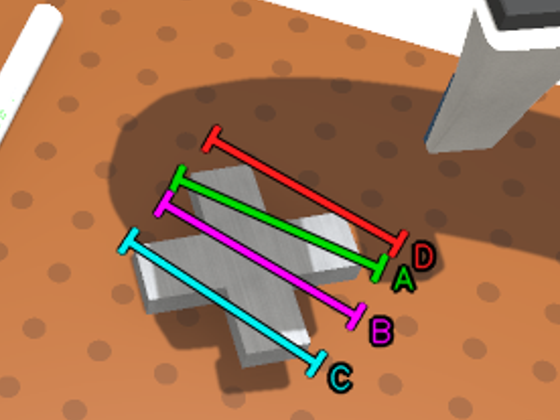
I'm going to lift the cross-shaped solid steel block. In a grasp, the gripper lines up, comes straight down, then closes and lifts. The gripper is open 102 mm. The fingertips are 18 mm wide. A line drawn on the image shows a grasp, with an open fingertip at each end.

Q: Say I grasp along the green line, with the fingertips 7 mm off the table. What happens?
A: It's held firmly, and lifts cleanly.
